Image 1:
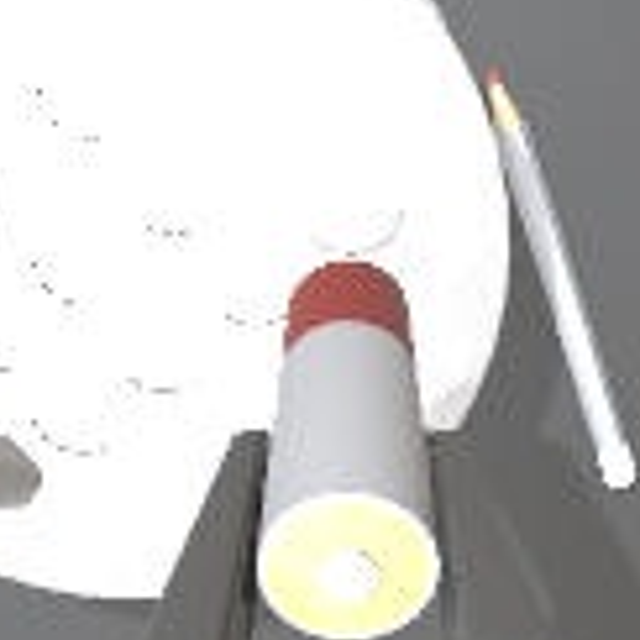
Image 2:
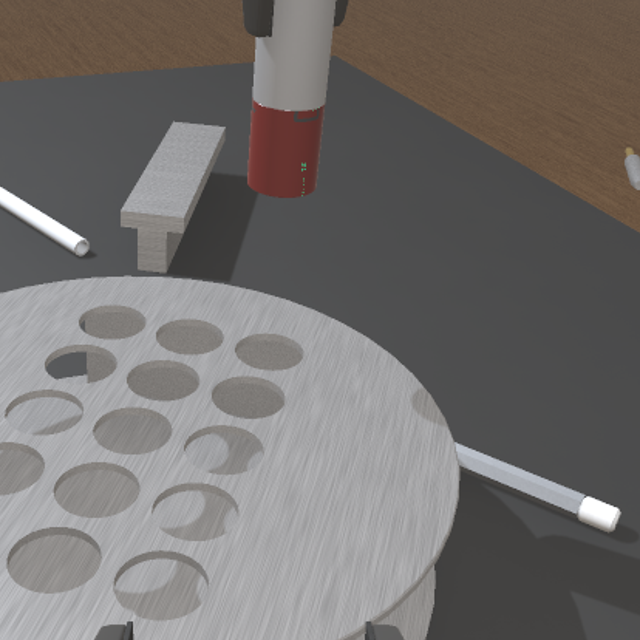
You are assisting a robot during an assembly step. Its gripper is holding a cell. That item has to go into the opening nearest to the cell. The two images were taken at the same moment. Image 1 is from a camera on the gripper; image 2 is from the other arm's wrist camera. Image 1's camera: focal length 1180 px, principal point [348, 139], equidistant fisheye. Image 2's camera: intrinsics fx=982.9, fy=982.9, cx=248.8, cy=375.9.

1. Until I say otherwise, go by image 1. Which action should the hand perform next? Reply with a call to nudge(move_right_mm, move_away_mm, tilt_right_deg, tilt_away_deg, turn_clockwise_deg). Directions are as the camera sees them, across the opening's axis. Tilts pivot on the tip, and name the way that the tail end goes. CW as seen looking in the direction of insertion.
nudge(0.7, -0.1, 0, 0, 0)
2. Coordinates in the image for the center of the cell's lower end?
[347, 315]
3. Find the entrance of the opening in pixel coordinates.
[351, 206]
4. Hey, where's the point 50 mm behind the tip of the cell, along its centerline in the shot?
[348, 493]
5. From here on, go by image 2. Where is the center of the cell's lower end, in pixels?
[281, 184]
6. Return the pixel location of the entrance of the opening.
[269, 351]
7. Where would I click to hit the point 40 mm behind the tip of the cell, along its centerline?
[294, 29]
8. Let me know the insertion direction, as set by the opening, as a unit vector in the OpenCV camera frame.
[-0.06, 0.83, 0.56]
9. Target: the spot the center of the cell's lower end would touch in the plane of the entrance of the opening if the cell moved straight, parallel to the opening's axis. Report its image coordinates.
[267, 352]
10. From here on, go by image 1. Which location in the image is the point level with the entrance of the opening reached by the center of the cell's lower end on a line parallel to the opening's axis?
[348, 206]
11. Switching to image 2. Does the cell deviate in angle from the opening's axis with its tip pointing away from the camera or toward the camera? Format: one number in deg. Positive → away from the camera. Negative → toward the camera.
0
